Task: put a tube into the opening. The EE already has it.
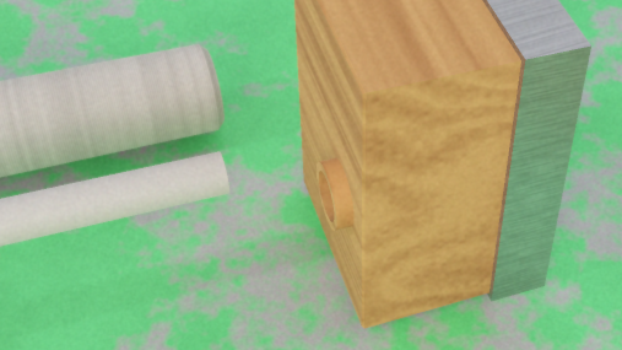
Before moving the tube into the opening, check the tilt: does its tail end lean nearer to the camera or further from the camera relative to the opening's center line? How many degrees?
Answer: 0.0 deg

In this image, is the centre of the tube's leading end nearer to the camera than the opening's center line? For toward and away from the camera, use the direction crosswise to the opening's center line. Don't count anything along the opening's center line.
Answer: no
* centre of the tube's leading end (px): (224, 172)
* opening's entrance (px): (326, 196)
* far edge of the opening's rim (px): (321, 196)
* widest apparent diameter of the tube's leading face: 43 px
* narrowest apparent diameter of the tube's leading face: 4 px
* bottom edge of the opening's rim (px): (332, 222)
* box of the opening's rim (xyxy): [318, 170, 334, 222]
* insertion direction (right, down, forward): [0.91, -0.21, 0.35]
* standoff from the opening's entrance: 21 mm
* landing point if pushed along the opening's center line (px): (309, 153)
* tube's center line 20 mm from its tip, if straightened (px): (140, 191)
